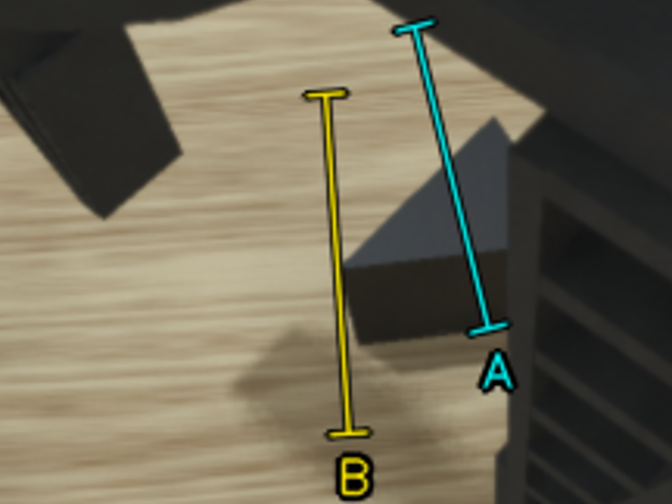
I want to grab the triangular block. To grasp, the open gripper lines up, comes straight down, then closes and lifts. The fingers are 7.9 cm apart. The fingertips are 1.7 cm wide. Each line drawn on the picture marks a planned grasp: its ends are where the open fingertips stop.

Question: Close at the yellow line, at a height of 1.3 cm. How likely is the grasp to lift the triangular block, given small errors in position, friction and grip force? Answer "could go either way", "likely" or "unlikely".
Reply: likely
